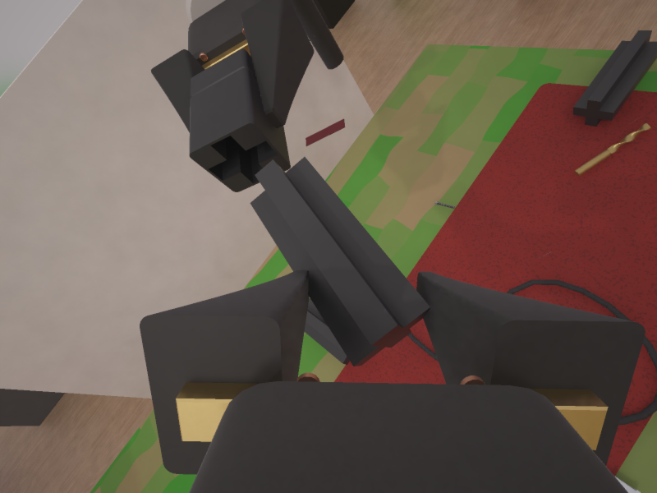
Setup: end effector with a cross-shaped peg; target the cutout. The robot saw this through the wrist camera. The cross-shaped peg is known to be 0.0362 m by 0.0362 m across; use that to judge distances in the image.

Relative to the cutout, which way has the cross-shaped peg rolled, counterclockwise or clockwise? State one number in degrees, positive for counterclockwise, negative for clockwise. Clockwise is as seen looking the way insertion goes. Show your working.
Across its tip, its midline runs from (256, 207) to (309, 162)
Matched to the cutout, that would run from (256, 207) to (309, 162)
So it's rolled about 0°
Final answer: 0

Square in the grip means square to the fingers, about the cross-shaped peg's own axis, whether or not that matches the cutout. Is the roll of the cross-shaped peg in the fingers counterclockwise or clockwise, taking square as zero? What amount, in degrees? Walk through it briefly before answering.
Across its tip, its midline runs from (256, 207) to (309, 162)
Square in the fingers, that would run from (250, 199) to (312, 171)
So it's rolled about 24° counterclockwise
Final answer: Counterclockwise, 24 degrees

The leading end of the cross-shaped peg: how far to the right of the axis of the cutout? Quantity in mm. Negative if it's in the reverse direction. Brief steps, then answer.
Tip at (282, 185), cutout at (243, 161)
Gap along the axis ≈ 20.9 mm
Pushed straight in, it lands at (277, 154)
Its miss has a component of 35.4 px right
Scale that way ≈ 1.87 px/mm
Offset = 35.4 / 1.87 = 18.9 mm
Final answer: 18.9

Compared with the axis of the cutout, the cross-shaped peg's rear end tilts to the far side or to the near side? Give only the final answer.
Near side

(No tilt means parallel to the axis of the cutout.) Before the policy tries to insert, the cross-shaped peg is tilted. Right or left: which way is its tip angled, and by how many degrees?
Left, 21 degrees

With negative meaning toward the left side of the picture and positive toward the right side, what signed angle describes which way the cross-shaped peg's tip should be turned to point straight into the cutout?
+21°

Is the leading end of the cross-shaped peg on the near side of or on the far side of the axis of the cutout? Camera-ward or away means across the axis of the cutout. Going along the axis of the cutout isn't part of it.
Near side

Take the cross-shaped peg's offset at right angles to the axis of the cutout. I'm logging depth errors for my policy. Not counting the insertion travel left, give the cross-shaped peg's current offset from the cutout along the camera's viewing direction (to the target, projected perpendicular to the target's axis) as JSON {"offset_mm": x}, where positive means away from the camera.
{"offset_mm": -3.5}

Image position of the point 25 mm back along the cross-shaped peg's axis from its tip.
(306, 218)

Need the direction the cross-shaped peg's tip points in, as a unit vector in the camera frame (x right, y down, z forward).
[-0.53, -0.71, 0.46]

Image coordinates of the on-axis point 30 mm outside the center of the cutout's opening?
(247, 207)

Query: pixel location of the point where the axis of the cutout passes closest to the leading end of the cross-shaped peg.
(245, 192)
